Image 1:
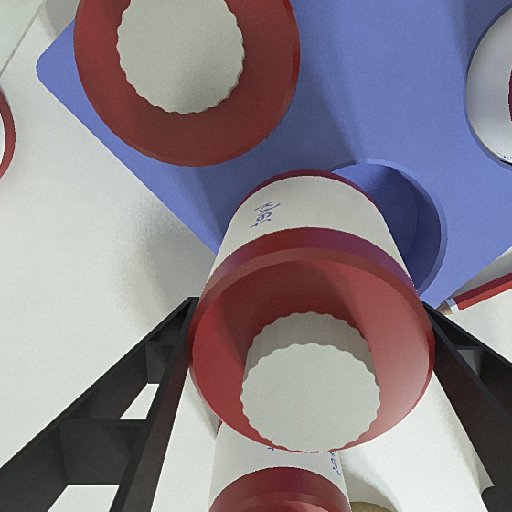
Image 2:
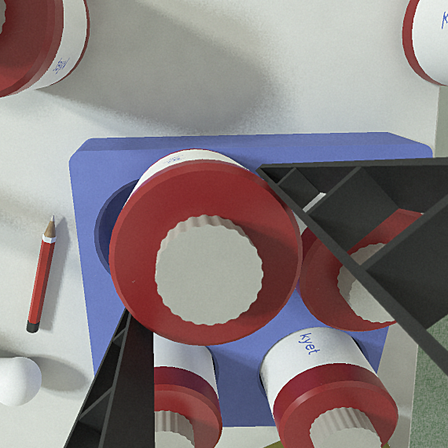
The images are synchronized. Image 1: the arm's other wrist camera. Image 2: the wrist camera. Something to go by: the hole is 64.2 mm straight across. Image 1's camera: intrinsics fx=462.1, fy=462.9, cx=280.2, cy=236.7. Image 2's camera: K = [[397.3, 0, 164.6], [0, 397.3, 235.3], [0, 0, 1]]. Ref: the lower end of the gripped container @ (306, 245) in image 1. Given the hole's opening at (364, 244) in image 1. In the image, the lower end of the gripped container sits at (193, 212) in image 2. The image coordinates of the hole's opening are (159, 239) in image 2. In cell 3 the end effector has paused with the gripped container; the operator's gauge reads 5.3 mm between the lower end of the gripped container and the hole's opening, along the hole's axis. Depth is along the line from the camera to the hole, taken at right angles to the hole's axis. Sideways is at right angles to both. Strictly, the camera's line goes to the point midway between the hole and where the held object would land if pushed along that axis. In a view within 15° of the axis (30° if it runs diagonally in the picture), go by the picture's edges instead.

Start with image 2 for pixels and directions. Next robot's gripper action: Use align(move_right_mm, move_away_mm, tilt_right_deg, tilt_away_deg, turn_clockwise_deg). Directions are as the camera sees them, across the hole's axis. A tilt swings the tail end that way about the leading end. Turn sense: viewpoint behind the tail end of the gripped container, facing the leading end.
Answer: align(-18.2, 15.7, 1, 8, 0)
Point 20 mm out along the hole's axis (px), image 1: (376, 260)
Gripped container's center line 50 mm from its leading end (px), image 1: (308, 316)
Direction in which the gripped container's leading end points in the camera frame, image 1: [0.04, -0.39, 0.92]
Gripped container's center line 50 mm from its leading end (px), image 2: (200, 242)
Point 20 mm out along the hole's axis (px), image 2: (159, 257)
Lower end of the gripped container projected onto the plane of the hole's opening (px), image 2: (193, 208)
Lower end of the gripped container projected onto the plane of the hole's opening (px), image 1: (305, 241)
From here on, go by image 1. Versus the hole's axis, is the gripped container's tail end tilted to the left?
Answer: Yes
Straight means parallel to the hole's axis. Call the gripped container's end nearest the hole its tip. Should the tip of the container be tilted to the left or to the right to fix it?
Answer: The tip should be tilted to the left.
